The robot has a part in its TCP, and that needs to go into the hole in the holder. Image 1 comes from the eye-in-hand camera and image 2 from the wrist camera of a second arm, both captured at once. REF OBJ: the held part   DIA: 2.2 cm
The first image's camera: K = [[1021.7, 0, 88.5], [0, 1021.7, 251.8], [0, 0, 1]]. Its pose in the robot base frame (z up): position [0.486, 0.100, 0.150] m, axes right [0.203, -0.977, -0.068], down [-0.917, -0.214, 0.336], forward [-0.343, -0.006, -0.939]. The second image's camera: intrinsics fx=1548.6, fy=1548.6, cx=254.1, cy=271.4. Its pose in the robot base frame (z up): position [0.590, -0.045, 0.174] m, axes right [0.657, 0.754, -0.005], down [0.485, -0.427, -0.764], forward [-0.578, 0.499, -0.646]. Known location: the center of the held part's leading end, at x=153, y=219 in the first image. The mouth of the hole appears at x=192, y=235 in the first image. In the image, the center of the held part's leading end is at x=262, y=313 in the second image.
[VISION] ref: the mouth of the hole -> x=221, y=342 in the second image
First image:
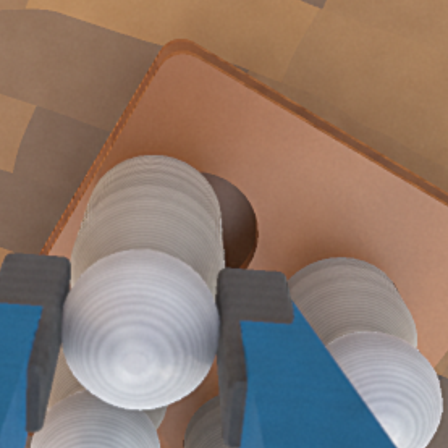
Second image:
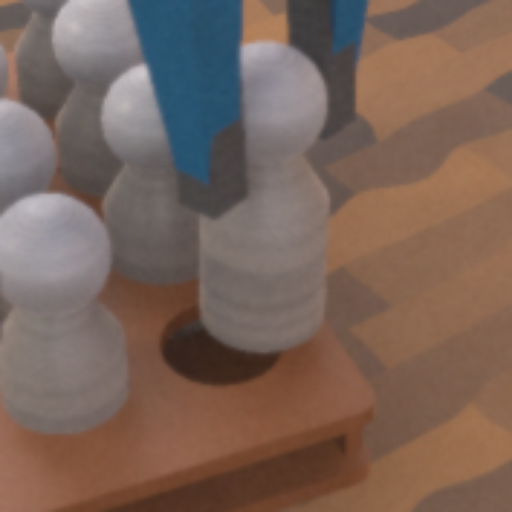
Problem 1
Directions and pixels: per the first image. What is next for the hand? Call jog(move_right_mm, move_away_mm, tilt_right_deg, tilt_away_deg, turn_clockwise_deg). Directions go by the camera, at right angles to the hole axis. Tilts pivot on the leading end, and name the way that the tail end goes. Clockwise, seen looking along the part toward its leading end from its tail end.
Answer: jog(6.3, 4.4, 2, 0, 0)
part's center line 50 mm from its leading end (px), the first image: x=137, y=350
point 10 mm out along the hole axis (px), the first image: x=193, y=255
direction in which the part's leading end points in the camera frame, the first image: [0.10, -0.34, 0.94]
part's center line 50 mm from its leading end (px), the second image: x=266, y=70
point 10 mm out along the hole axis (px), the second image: x=220, y=300
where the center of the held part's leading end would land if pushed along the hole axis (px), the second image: x=262, y=331
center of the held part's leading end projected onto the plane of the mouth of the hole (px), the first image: x=153, y=211
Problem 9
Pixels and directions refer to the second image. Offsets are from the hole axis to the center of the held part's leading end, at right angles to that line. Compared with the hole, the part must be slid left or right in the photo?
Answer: Left
